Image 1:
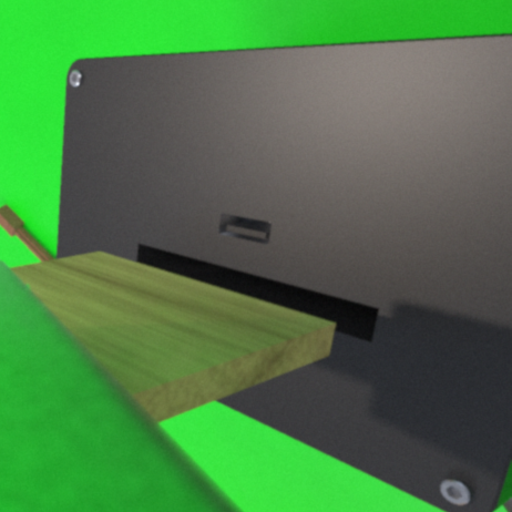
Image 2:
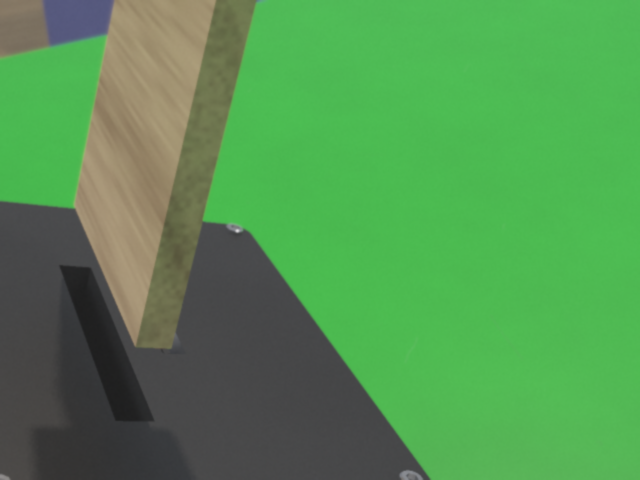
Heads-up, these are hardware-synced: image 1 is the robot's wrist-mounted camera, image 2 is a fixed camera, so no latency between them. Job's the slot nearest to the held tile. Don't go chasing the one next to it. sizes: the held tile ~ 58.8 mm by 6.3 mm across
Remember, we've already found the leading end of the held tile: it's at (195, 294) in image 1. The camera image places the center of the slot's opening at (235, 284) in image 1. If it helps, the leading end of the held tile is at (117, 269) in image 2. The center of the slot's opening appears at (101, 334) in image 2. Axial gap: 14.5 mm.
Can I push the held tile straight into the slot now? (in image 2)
Yes. It's lined up and straight, so push it straight in.
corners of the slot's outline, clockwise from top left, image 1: (138, 243), (379, 308), (371, 342), (135, 268)
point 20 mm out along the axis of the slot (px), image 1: (178, 299)
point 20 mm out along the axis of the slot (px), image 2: (121, 243)
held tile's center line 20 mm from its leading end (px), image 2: (137, 174)
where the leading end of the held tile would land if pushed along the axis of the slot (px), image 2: (102, 334)
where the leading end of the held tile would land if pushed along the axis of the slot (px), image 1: (235, 283)
